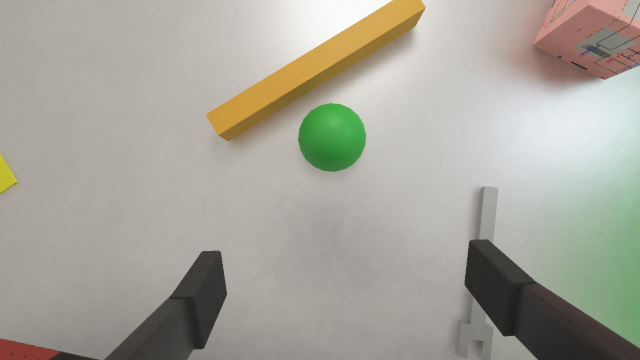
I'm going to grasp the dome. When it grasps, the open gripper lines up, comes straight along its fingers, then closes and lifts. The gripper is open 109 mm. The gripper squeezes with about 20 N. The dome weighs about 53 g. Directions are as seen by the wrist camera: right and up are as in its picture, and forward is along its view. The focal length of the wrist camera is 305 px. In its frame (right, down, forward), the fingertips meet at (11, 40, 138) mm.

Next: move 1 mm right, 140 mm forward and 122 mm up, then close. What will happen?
The fingers miss it, and close on air.

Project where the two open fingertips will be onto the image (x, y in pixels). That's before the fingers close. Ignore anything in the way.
(273, 91) and (393, 86)

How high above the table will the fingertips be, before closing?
40 mm
